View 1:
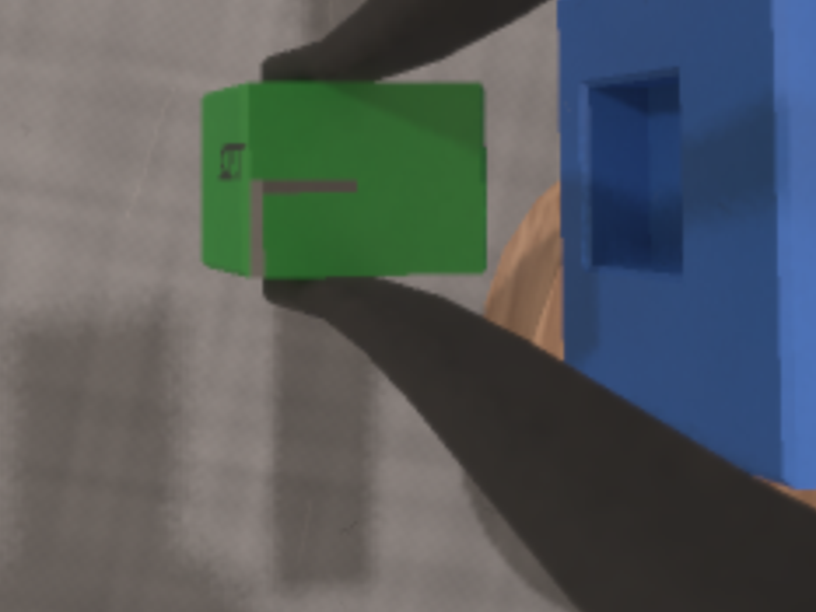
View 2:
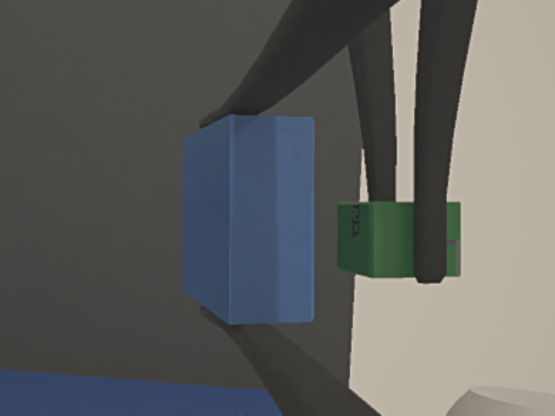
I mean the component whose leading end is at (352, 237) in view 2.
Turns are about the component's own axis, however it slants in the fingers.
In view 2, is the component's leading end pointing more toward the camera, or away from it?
toward

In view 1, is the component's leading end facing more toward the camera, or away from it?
away
